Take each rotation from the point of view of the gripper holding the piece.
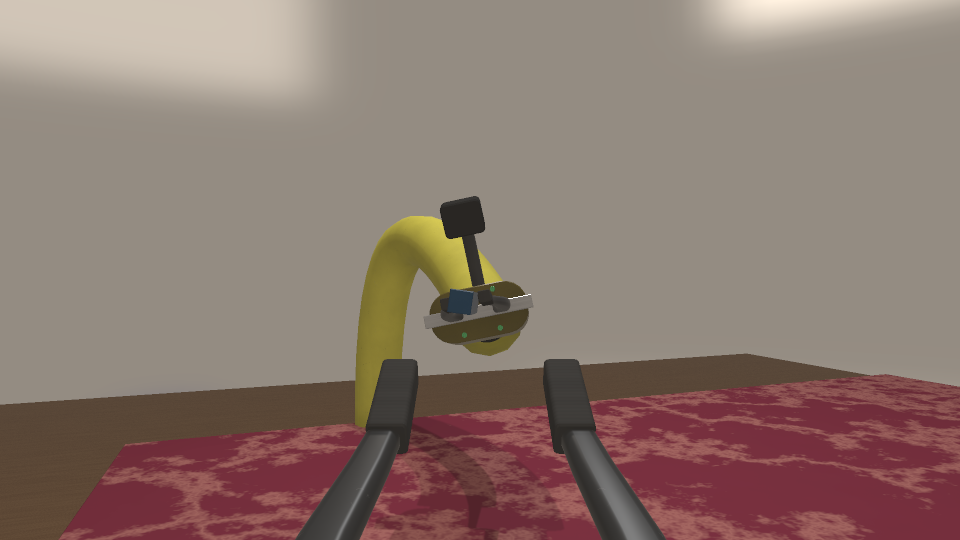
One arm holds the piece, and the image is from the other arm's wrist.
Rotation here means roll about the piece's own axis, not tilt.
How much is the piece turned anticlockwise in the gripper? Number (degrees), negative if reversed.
19.7
